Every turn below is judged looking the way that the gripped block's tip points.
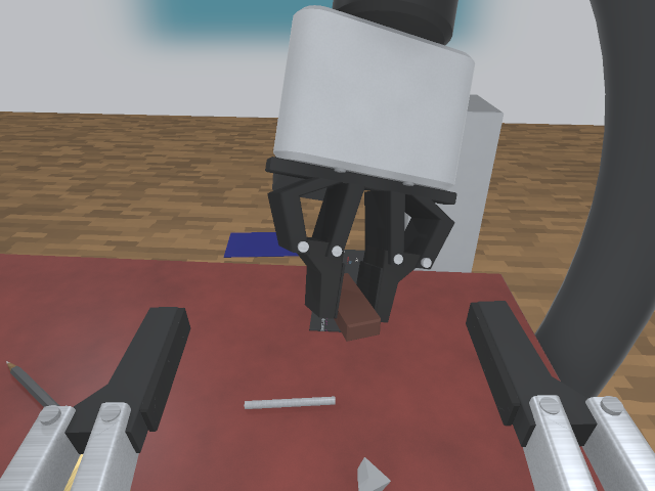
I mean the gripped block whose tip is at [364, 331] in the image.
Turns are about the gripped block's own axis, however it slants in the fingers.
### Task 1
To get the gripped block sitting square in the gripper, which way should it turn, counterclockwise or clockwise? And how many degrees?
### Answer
15° counterclockwise
